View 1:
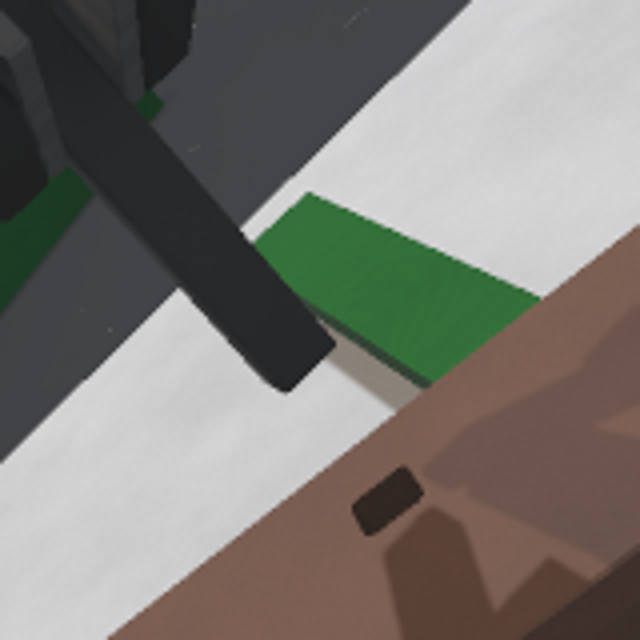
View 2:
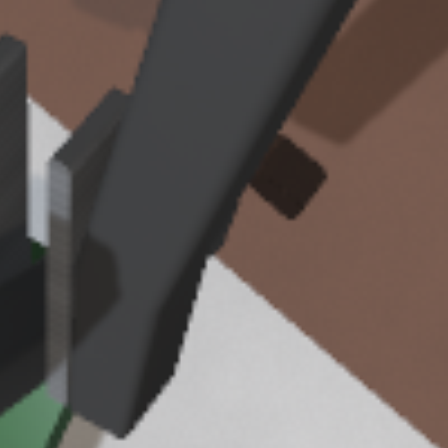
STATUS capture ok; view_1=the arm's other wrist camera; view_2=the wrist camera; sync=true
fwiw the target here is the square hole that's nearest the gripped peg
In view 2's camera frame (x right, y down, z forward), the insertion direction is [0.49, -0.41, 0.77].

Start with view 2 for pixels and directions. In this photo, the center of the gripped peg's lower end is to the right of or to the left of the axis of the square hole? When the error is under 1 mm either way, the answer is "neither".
Left
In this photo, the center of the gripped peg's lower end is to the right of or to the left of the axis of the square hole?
Left
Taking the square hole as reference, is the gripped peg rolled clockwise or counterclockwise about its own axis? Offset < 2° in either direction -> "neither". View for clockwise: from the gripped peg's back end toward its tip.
Counterclockwise
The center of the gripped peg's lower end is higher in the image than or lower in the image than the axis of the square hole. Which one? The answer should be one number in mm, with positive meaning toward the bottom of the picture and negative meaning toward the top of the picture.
-1
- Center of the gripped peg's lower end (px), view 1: [299, 361]
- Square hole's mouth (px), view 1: [386, 500]
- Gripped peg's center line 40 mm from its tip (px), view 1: [52, 80]
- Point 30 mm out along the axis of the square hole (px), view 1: [225, 315]
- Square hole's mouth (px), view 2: [286, 177]
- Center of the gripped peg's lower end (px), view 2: [200, 210]
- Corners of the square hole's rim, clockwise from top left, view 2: [279, 130], [330, 173], [292, 223], [242, 181]
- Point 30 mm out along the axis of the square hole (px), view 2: [184, 247]
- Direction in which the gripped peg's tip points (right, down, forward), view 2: [0.48, -0.42, 0.77]
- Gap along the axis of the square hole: 20 mm
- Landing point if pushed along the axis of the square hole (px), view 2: [267, 166]
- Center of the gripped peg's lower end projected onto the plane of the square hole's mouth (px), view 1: [404, 484]
